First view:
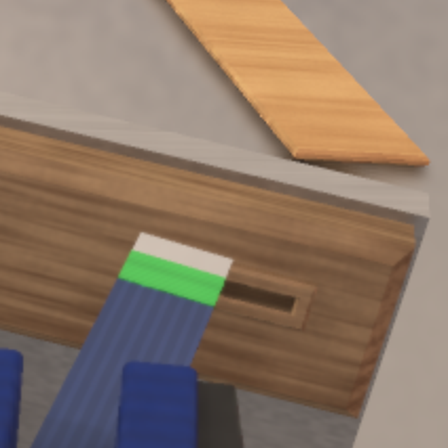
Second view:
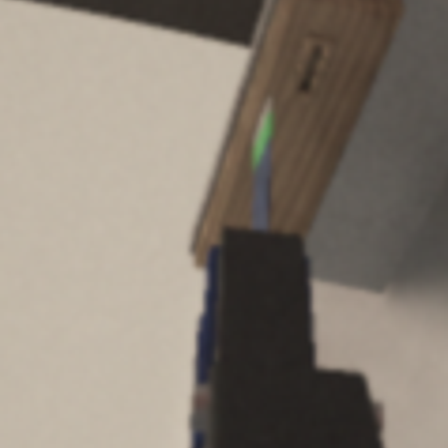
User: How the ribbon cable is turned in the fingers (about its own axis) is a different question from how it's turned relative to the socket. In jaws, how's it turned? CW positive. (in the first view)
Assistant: +8°

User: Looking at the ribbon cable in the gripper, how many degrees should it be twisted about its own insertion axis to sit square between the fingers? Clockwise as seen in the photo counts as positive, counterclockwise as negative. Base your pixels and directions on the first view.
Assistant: -8°

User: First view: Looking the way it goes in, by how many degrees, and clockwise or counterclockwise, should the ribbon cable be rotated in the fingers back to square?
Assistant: It should be rotated 8° counterclockwise back to square.

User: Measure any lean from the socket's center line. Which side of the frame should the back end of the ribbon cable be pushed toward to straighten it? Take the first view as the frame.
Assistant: Right

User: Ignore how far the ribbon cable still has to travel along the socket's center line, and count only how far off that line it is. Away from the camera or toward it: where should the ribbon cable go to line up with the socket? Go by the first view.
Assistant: Away from it

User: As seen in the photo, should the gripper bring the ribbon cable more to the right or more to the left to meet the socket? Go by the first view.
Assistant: It should bring it more to the right.

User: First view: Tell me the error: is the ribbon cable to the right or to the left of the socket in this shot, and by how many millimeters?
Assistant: To the left, 6.1 millimeters
